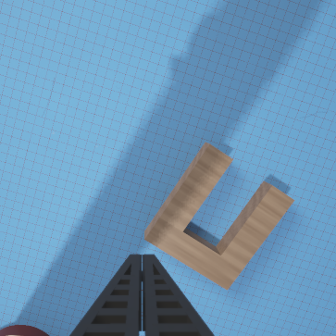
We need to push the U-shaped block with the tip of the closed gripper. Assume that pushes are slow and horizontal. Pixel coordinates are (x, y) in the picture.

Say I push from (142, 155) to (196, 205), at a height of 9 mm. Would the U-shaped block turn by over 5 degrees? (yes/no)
no
